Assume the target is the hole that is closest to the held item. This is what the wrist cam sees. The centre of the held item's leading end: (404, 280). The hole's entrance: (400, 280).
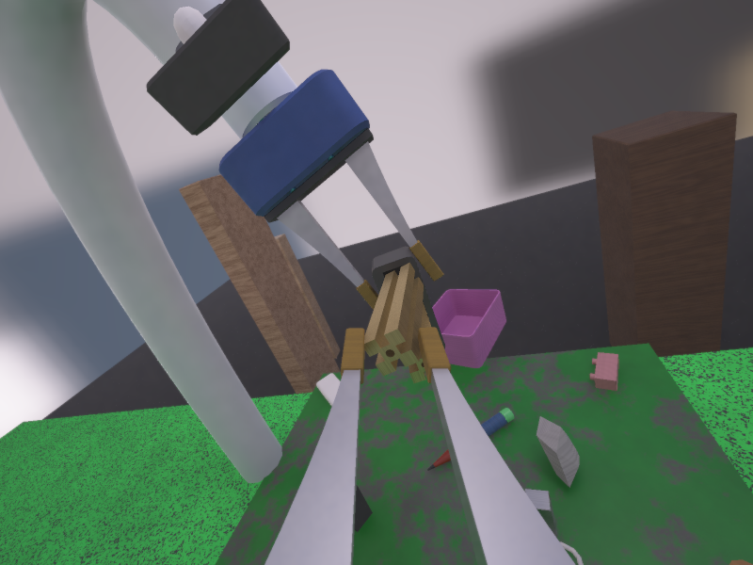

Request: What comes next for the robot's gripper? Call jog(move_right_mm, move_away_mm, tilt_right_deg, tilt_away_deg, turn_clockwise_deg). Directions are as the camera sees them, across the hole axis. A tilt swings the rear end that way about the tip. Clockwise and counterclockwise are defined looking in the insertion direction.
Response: jog(-3.1, 0.9, 10, -1, 11)
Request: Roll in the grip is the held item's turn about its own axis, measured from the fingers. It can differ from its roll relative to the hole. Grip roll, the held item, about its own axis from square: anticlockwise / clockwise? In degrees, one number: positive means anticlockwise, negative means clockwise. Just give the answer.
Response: +32
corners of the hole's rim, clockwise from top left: (382, 272), (409, 263), (417, 287), (392, 296)
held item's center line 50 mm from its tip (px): (398, 313)
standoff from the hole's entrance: 4.1 mm
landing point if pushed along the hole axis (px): (404, 278)
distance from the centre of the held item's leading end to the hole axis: 3.2 mm
